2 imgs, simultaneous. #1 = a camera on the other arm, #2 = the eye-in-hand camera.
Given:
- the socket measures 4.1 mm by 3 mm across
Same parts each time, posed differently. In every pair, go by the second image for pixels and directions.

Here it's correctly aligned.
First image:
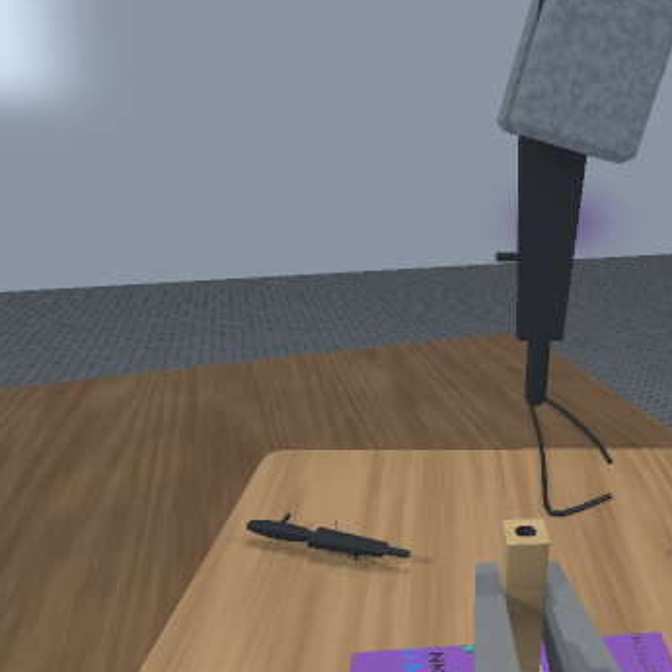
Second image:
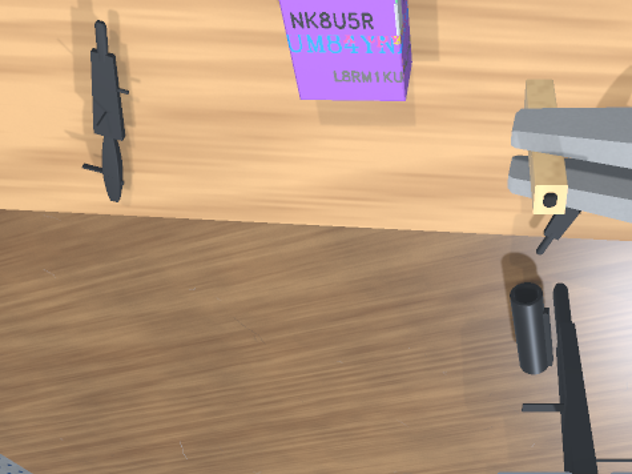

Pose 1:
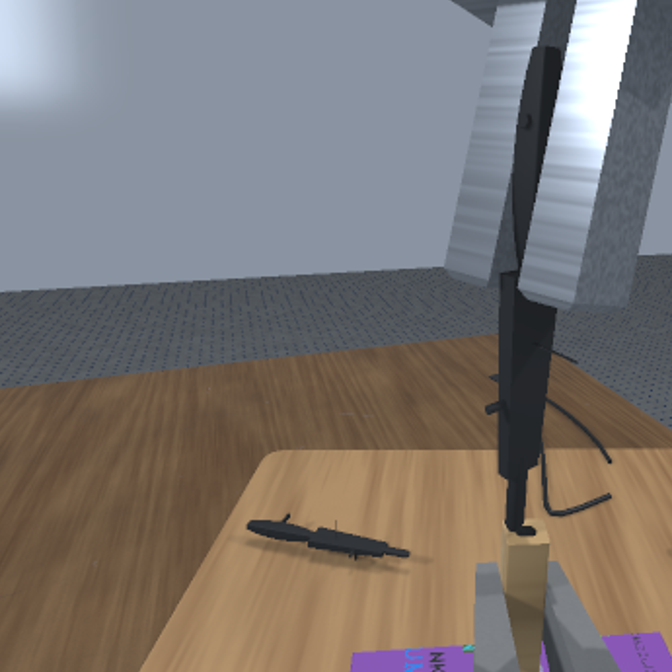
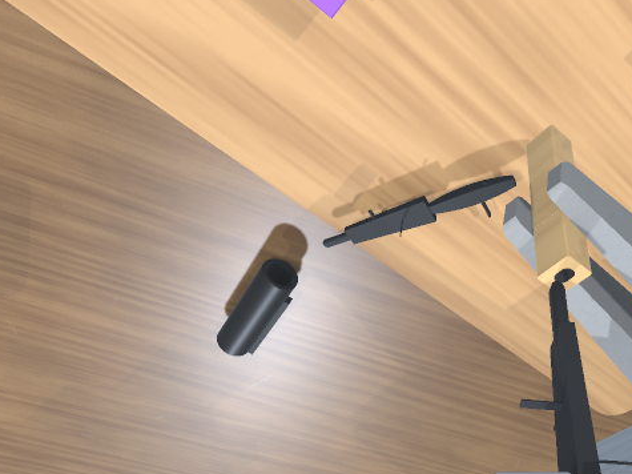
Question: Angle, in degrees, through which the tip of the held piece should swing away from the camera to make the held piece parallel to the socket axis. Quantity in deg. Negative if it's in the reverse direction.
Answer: 0.5
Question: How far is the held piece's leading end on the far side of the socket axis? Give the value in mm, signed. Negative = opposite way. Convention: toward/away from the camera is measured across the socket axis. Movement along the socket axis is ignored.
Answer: 1
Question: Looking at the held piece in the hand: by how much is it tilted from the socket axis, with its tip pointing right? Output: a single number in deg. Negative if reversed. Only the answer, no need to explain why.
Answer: -0.4
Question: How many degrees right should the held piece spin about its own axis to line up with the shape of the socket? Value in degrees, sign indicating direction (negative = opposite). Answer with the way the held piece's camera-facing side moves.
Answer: 34.5
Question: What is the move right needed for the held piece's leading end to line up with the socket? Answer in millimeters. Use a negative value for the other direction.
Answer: 2
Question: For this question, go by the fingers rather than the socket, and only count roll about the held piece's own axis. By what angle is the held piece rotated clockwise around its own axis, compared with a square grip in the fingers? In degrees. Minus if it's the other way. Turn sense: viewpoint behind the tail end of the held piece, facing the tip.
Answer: 8.6

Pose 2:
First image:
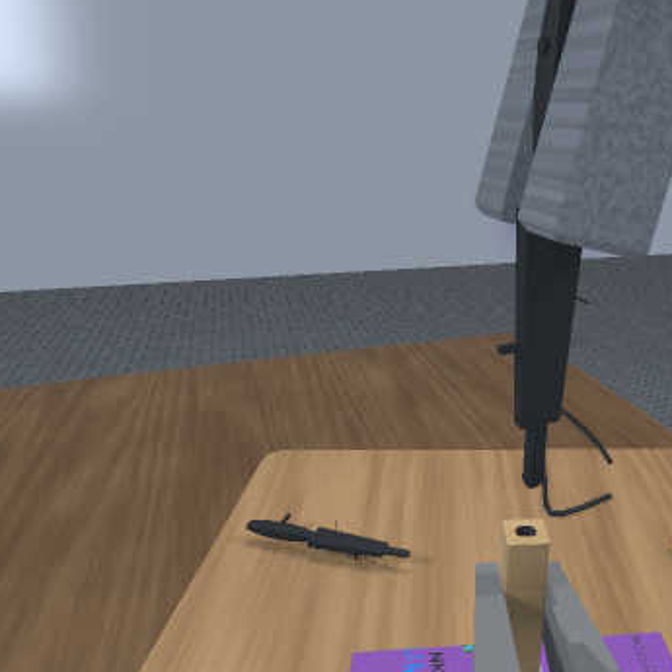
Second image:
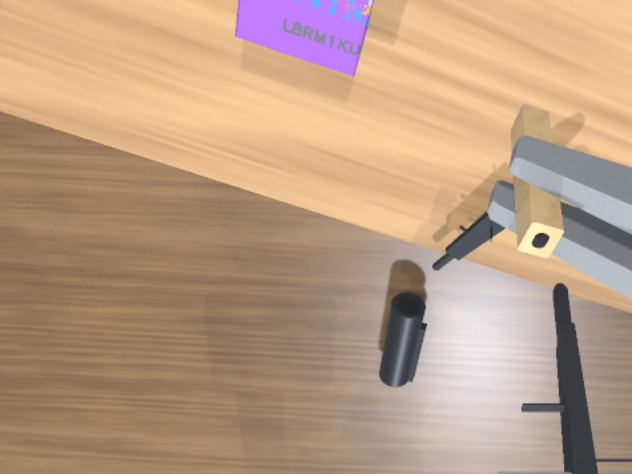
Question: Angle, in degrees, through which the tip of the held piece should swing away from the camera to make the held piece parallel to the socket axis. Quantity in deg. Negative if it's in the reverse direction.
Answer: 0.0
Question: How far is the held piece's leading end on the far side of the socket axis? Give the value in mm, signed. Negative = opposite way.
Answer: 2
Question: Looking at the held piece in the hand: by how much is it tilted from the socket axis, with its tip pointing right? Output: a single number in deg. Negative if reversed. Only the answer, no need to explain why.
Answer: 0.0
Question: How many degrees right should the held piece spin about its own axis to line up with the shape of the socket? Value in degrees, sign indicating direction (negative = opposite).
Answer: 19.9
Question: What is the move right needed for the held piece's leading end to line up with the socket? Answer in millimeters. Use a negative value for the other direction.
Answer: -3
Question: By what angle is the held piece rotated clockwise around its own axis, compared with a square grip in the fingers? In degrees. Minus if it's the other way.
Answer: 0.0

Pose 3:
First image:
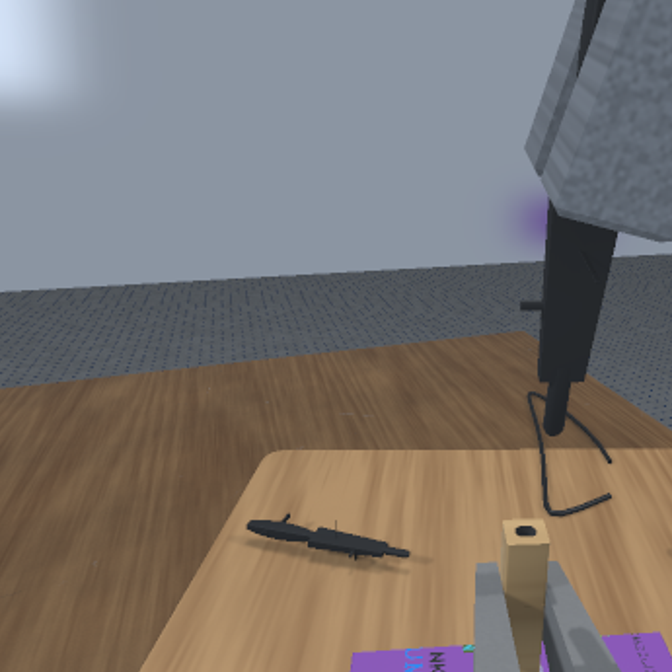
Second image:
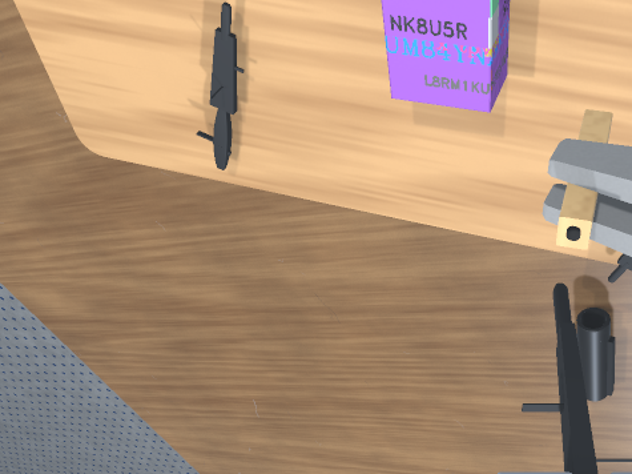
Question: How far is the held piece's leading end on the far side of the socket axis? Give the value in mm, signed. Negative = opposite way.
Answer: -4
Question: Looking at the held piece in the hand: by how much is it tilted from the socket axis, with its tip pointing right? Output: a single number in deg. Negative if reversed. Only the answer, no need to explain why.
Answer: -13.3
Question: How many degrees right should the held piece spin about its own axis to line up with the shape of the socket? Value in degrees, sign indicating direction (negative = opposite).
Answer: 0.0
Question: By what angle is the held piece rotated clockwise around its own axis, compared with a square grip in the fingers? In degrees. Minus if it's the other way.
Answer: 0.0
